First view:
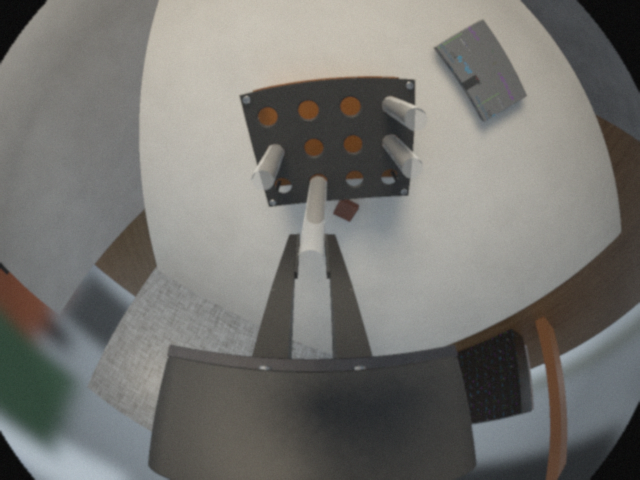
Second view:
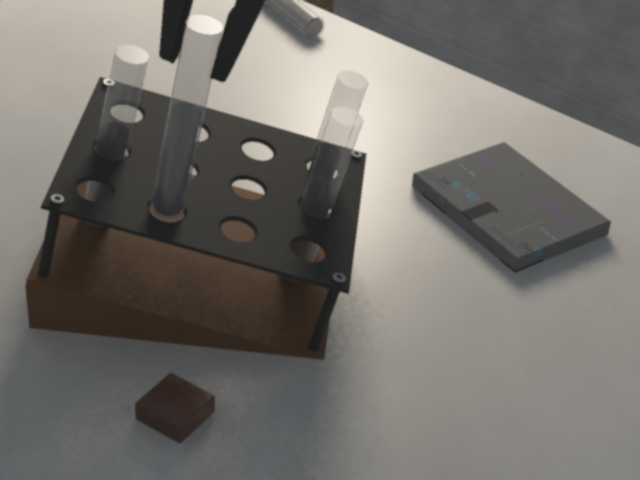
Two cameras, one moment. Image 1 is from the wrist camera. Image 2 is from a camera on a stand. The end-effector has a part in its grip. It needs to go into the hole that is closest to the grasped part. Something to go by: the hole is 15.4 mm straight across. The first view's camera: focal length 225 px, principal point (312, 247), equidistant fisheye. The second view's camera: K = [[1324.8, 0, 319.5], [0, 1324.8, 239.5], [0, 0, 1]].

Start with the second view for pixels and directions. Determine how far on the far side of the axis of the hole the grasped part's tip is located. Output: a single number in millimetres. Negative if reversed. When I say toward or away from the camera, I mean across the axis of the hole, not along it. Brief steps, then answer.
The second view: leading end at (166, 209), hole at (167, 209)
The first view: leading end at (318, 183), hole at (318, 182)
Let g be the gap along the axis, d the offset away from the second view's camera, and s the offset to the right in the second view
s ≈ -0.1 mm
In the second view it looks -0.3 mm out along the axis: 0.79 g + 0.61 d = -0.3
In the first view it looks 1.2 mm out along the axis: 0.46 g - 0.88 d - 0.14 s = 1.2
Solving: g = 0.5 mm, d = -1.1 mm
Answer: -1.1
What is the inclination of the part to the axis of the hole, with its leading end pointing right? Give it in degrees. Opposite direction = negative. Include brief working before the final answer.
Leading end at (166, 209)
50 mm back along its center line: (186, 113)
If it were straight, that would be at (190, 116)
The difference has a component of 5.1 px left
At about 2.45 px/mm, that's 5.1 / 2.45 = 2.1 mm
Its back end leans asin(2.1 / 50) = 2° that way, so its leading end points right
Answer: 2
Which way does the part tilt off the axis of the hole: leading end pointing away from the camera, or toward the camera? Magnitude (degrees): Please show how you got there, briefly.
Leading end at (166, 209)
50 mm back along its center line: (186, 113)
If it were straight, that would be at (190, 116)
The difference has a component of 1.2 px away from the camera
At about 1.34 px/mm, that's 1.2 / 1.34 = 0.9 mm
Its back end leans asin(0.9 / 50) = 1° that way, so its leading end points toward the camera
Answer: Toward, 1 deg
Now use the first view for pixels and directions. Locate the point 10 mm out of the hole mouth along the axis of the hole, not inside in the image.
(318, 187)
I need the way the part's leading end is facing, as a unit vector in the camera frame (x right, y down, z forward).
[0.07, -0.68, 0.73]
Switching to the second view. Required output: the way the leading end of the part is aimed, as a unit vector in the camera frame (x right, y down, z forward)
[-0.23, 0.77, 0.59]
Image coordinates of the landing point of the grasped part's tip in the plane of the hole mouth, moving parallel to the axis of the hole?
(166, 210)
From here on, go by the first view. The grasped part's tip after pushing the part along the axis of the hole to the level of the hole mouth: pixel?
(318, 183)
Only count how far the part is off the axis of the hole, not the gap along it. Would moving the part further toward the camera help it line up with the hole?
Yes
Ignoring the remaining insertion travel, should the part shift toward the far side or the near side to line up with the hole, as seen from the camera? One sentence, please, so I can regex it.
It should shift toward the near side.
